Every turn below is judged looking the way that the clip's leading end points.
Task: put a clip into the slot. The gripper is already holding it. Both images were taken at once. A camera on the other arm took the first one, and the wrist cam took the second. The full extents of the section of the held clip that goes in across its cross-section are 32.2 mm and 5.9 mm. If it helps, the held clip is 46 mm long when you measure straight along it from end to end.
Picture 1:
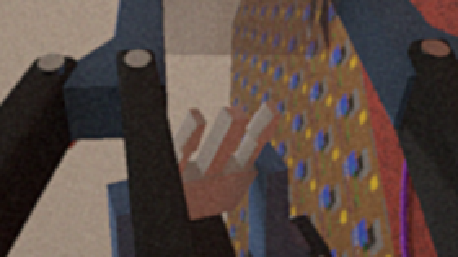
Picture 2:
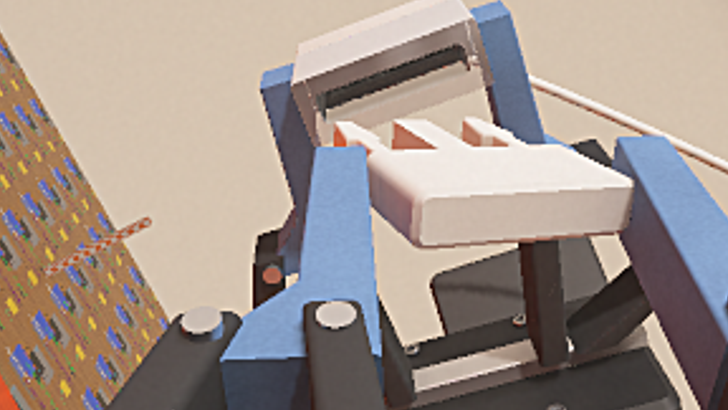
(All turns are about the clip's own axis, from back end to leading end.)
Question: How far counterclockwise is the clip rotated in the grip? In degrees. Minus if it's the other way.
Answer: -5
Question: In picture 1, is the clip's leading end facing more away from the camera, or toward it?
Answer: Toward
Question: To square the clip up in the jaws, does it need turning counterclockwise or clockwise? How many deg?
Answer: 5° counterclockwise
